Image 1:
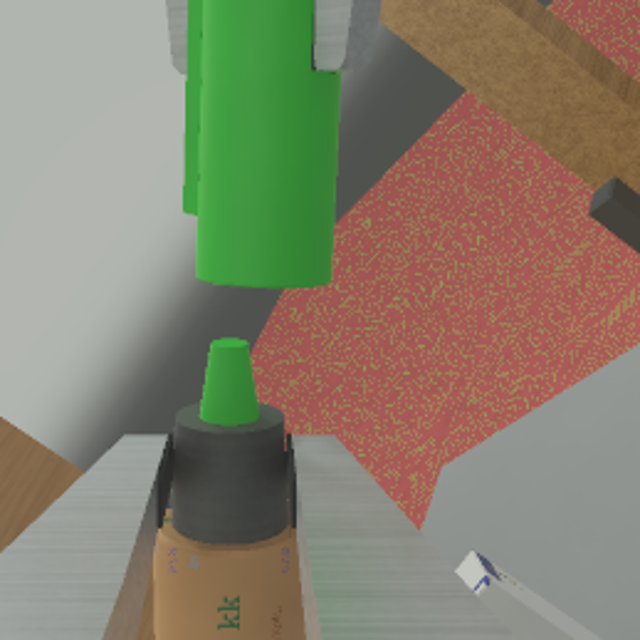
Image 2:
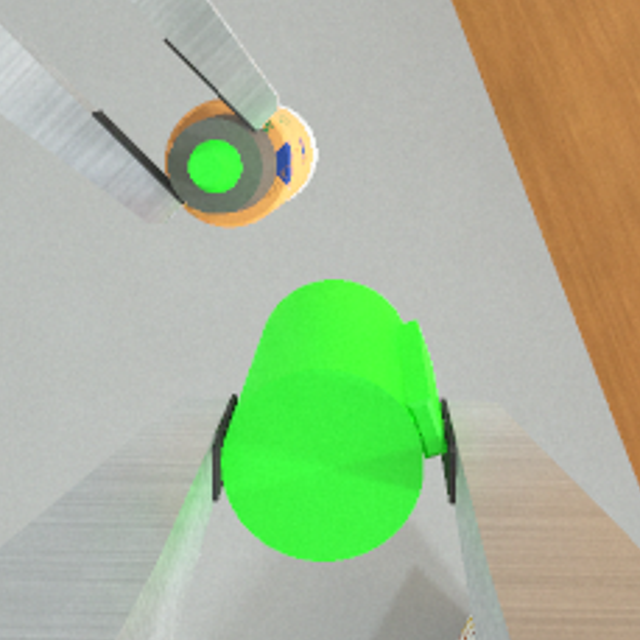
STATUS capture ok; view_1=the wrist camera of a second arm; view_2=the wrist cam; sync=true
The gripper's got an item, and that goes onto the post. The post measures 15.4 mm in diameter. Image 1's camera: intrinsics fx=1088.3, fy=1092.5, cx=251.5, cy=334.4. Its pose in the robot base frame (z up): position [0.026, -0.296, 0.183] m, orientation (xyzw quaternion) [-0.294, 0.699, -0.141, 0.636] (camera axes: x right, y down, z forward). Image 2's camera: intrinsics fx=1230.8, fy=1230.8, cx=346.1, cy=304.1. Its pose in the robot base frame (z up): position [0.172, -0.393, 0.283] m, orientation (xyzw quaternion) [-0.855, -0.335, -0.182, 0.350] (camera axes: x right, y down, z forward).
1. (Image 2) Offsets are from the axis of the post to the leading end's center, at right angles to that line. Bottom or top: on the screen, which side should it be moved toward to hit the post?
top
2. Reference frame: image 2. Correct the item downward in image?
No
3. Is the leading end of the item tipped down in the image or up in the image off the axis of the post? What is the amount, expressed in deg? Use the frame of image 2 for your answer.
Up, 4°
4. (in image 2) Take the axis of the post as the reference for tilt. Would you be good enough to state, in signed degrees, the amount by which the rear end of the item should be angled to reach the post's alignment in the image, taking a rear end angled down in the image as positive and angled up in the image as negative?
-4°
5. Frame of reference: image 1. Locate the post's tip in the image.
(229, 343)
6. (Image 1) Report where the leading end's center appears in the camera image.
(263, 279)
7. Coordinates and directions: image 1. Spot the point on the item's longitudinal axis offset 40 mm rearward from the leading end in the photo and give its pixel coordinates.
(273, 6)
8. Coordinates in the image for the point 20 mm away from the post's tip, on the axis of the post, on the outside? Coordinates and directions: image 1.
(228, 182)
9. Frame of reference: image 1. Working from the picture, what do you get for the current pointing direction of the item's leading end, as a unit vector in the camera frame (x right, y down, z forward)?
[-0.03, 0.98, 0.17]
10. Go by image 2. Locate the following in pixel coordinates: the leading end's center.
(334, 352)
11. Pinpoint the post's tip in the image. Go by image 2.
(205, 169)
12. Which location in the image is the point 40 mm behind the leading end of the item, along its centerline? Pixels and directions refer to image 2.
(324, 447)
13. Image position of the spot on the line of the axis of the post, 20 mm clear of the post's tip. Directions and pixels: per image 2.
(180, 175)
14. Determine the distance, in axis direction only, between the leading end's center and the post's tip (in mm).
2.4 mm
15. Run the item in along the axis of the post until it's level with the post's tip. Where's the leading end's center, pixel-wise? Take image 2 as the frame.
(335, 349)
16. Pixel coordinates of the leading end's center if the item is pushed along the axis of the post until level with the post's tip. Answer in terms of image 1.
(263, 295)
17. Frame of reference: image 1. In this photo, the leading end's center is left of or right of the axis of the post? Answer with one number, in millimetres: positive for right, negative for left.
4.7
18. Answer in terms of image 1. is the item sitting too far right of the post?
yes
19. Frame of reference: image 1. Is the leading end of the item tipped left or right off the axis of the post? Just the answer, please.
Left
